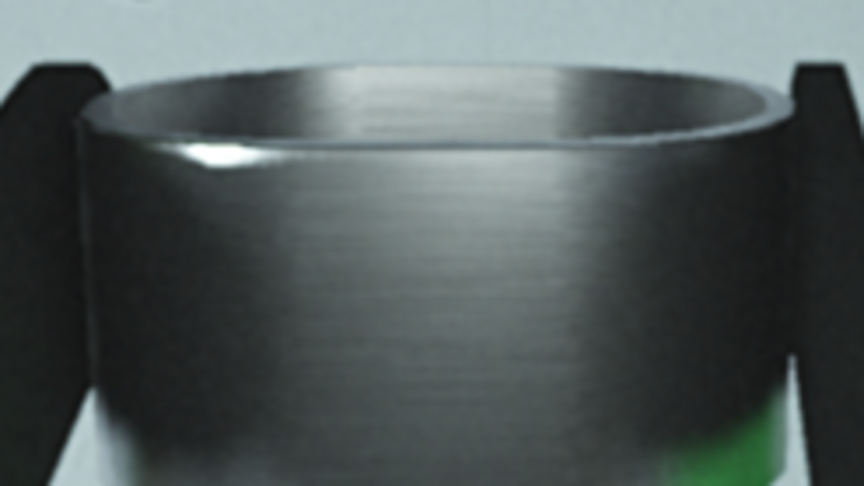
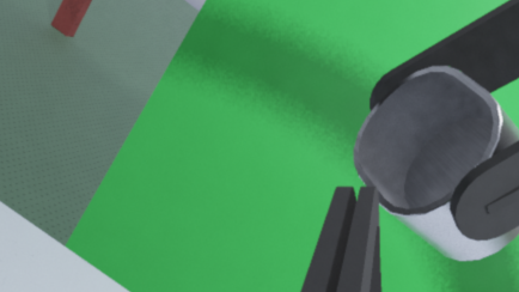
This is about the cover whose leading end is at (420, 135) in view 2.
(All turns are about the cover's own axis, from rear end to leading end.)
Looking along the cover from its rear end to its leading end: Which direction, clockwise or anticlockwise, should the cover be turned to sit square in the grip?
anticlockwise

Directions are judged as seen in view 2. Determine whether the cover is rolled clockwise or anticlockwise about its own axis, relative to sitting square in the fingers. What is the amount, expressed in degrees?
anticlockwise, 3°
